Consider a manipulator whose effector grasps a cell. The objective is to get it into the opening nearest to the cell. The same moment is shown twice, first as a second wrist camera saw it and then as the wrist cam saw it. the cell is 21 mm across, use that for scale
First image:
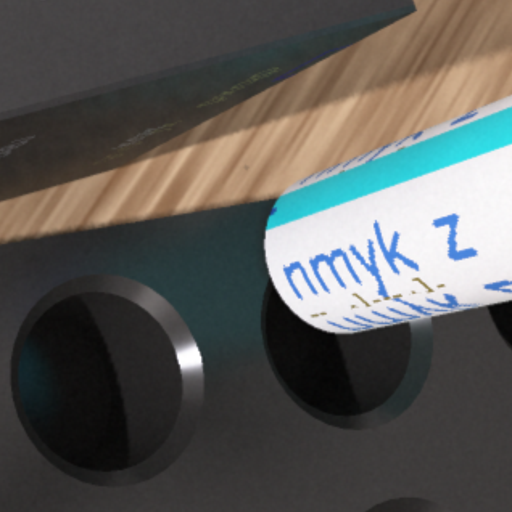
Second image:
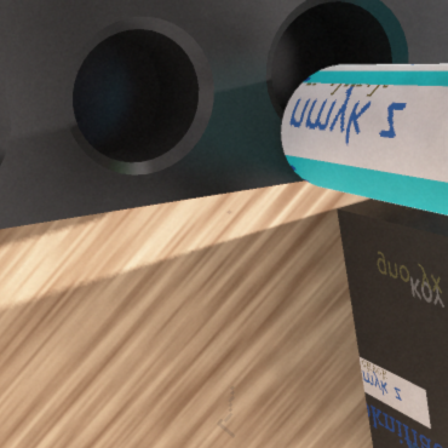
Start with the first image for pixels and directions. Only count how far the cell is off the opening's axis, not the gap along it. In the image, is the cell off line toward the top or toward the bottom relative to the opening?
Toward the top
